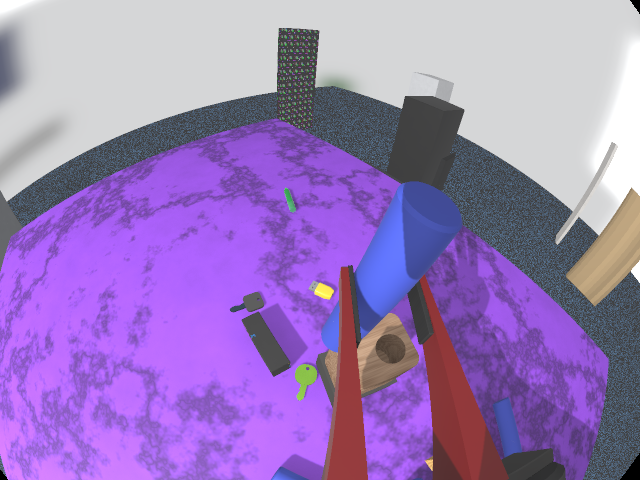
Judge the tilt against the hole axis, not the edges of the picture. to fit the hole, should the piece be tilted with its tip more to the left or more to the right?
right

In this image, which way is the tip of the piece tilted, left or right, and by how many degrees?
Left, 7 degrees

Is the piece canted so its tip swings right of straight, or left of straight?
Left

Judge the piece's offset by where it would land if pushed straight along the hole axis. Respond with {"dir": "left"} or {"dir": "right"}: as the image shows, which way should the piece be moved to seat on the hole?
{"dir": "right"}

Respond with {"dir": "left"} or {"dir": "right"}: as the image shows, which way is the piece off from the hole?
{"dir": "left"}
